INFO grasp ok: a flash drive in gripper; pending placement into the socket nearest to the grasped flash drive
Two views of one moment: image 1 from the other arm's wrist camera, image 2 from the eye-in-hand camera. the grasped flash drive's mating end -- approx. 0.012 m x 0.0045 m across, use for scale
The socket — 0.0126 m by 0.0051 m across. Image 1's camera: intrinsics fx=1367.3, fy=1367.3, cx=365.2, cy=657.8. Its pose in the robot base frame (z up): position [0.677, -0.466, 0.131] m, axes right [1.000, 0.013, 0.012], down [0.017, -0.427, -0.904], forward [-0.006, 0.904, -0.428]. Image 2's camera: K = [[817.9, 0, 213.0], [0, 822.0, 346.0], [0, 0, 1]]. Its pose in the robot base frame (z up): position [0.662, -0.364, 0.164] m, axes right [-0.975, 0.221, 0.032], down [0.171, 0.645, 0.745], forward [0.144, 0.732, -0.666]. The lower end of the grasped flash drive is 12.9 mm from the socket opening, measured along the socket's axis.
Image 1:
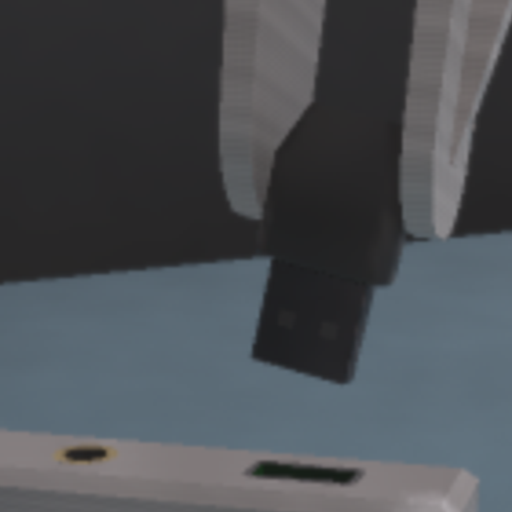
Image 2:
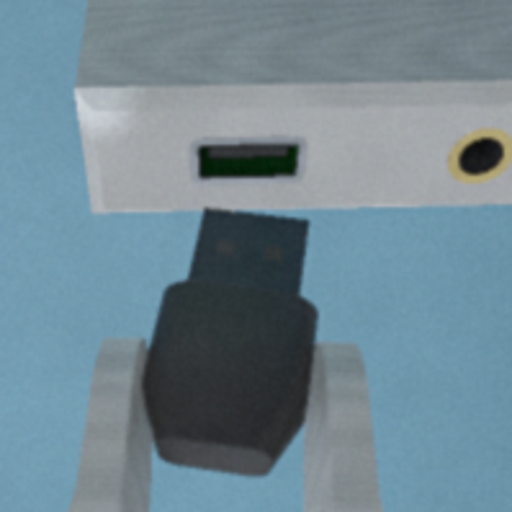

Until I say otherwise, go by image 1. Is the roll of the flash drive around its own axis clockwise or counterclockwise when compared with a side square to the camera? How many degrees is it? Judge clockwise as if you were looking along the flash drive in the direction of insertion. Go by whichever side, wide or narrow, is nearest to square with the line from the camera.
clockwise, 13 degrees
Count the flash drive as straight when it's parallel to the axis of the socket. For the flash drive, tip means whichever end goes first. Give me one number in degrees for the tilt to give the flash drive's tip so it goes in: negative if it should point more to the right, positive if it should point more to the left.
-13°
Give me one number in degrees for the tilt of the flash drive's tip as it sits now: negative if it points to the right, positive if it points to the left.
+13°
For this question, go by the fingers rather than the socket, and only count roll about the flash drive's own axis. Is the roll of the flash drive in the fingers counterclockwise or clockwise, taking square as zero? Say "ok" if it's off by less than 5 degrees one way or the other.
ok
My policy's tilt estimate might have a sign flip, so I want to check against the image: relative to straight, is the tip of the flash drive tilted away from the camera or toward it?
The tip is tilted toward the camera.
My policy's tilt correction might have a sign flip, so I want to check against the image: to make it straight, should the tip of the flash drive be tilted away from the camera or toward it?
The tip should be tilted away from the camera.
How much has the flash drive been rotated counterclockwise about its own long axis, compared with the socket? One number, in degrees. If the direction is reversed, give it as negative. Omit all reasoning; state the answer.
0
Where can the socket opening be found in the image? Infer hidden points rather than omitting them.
(304, 473)
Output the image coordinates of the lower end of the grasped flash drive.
(301, 370)
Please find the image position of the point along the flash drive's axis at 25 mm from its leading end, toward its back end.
(350, 155)
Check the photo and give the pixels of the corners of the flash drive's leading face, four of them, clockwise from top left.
(249, 359), (260, 356), (353, 382), (344, 386)
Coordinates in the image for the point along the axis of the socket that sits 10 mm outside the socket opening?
(304, 393)
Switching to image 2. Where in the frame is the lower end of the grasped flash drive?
(256, 225)
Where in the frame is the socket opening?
(248, 161)
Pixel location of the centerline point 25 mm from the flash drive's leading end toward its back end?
(220, 416)
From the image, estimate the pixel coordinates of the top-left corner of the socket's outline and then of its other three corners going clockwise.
(197, 144), (300, 142), (296, 177), (197, 179)
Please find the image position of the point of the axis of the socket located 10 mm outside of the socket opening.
(253, 212)
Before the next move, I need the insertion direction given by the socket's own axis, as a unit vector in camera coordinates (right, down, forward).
[-0.03, -0.74, 0.67]
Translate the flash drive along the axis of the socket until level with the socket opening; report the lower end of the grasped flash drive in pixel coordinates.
(249, 157)
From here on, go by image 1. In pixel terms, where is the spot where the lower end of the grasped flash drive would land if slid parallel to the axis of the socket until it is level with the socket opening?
(302, 474)
